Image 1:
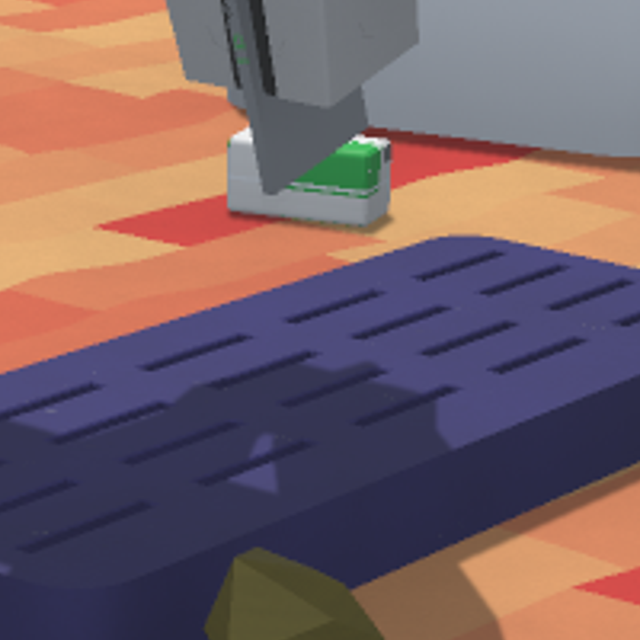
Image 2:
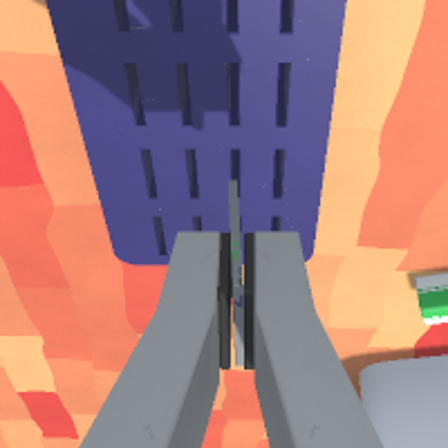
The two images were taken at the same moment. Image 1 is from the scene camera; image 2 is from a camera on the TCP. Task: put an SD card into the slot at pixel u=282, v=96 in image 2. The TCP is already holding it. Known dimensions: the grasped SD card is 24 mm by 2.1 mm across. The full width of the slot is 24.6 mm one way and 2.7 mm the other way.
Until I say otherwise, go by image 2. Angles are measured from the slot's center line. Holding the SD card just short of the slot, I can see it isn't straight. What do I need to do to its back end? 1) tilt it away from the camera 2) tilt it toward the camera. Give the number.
1
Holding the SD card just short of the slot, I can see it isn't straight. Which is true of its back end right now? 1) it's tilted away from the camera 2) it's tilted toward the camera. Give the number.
2
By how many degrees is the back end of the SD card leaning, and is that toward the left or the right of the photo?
4°, toward the right.
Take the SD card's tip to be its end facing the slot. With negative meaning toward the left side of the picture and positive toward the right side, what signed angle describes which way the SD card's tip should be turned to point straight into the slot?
+4°
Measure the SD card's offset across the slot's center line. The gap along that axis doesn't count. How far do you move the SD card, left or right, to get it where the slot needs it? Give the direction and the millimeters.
12.7 mm right
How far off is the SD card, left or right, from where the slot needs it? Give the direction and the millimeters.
12.7 mm left
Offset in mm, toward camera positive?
-11.7 mm
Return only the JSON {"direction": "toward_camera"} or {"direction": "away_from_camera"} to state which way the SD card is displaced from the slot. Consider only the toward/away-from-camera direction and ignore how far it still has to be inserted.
{"direction": "away_from_camera"}
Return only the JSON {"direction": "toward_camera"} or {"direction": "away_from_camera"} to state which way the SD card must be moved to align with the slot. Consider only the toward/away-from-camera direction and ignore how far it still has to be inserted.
{"direction": "toward_camera"}
